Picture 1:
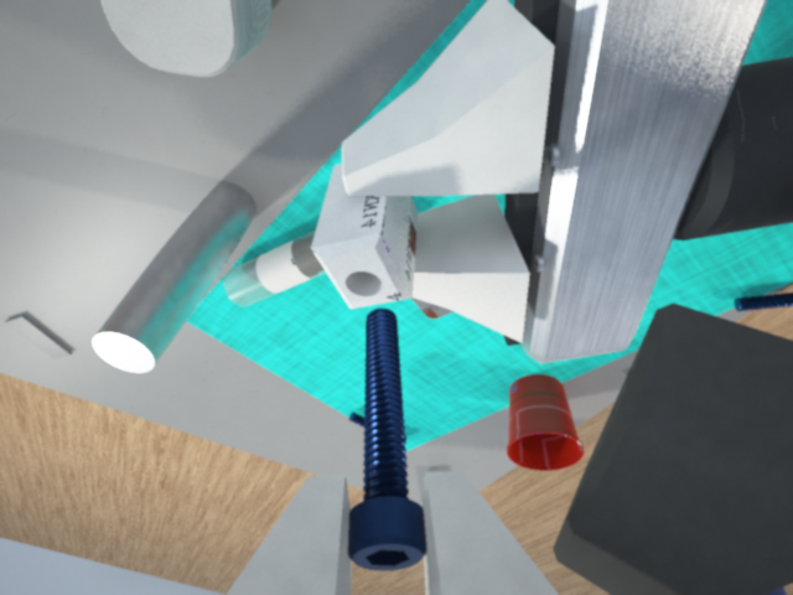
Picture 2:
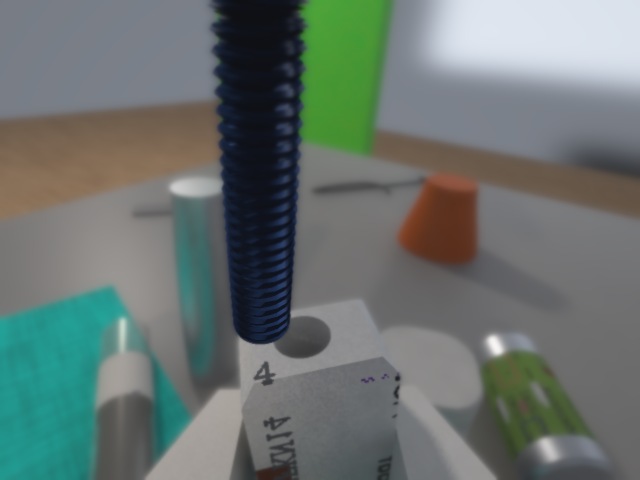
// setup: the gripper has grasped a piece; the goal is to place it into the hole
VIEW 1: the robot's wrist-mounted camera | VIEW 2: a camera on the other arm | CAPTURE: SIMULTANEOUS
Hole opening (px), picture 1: [363, 284]
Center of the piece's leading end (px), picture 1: [381, 318]
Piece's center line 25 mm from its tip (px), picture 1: [383, 403]
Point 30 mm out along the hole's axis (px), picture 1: [346, 392]
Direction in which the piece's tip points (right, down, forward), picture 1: [-0.04, -0.65, 0.76]
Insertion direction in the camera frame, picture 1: [0.07, -0.75, 0.65]
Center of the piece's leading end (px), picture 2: [262, 322]
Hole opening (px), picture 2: [301, 335]
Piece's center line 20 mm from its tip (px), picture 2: [261, 197]
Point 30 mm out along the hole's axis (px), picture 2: [284, 146]
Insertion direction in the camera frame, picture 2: [0.04, 0.87, 0.50]
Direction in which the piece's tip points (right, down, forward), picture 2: [-0.09, 0.79, 0.60]
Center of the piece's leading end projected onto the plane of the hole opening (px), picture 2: [267, 358]
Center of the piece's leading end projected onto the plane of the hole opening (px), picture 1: [384, 296]

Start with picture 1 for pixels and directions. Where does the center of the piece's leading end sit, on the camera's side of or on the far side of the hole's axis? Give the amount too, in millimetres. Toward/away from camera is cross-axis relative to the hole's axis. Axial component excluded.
4 mm to the far side

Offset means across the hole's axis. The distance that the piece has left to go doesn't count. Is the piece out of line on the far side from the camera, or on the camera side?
On the far side from the camera, 4 mm.

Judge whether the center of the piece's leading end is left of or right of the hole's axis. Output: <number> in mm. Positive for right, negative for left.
5

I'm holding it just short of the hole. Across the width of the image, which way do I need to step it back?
To the left.

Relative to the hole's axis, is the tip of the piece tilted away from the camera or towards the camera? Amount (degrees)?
9.2° away

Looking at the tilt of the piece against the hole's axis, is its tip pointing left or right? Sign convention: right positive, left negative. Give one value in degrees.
-5.3

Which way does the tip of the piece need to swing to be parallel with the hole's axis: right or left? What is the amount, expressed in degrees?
5.3° right
